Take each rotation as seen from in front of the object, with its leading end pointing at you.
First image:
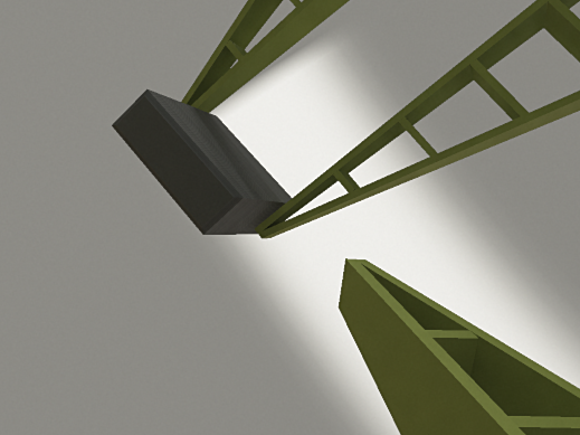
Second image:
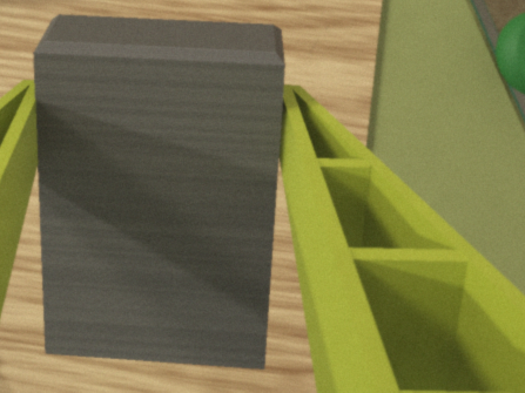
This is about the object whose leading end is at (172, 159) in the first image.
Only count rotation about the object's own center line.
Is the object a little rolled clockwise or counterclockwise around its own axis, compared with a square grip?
counterclockwise
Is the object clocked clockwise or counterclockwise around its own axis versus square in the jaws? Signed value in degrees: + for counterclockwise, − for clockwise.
4.0
